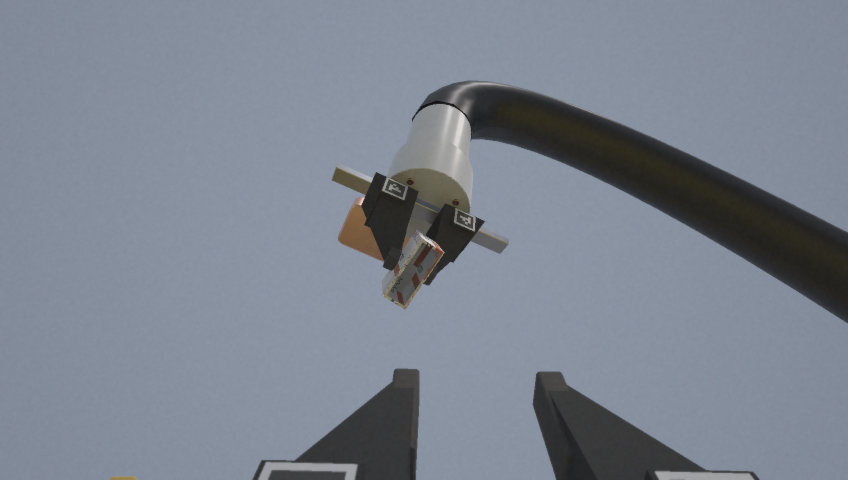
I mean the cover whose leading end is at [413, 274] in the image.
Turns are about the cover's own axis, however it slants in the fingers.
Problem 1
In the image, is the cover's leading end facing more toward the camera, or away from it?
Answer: toward
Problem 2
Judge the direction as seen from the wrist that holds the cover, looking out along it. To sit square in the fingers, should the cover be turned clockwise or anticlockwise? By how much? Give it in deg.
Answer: 10° clockwise
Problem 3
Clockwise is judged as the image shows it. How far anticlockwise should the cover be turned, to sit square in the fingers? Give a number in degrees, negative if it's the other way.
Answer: 10
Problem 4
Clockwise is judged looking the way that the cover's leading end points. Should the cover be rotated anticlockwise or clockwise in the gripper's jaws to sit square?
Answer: clockwise
